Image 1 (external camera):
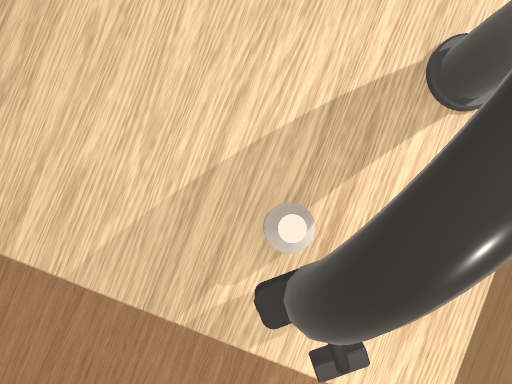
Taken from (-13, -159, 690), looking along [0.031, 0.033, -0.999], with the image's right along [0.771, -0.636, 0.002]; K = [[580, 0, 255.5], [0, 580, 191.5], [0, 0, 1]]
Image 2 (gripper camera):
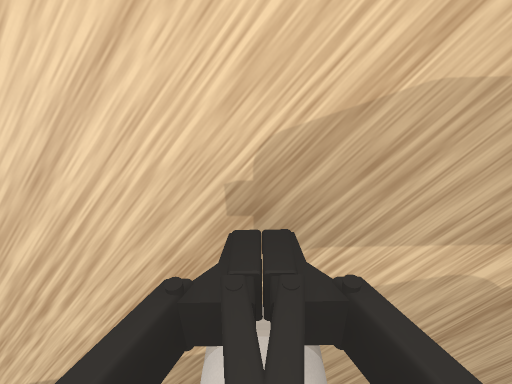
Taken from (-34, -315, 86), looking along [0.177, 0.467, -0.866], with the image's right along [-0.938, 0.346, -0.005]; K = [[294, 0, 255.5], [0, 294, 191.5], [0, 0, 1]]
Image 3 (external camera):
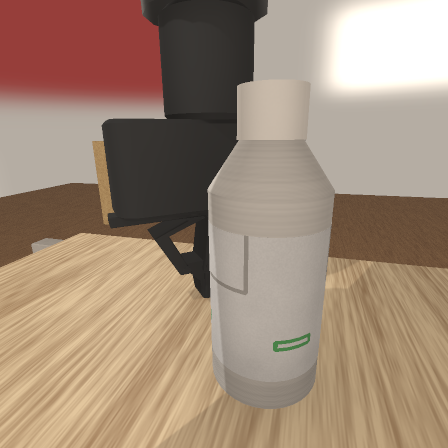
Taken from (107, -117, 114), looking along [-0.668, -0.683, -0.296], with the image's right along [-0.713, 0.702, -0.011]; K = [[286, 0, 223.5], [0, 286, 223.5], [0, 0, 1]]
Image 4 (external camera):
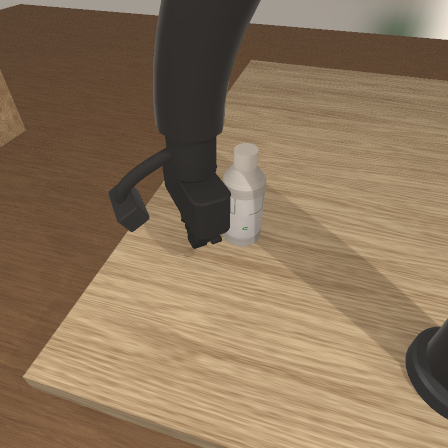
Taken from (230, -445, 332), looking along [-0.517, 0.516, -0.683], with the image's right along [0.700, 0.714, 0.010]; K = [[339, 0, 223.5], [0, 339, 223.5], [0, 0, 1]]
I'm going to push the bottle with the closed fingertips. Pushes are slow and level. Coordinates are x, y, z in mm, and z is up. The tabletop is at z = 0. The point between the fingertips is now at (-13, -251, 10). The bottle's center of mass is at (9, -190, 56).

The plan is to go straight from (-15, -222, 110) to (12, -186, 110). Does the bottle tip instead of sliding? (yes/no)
yes
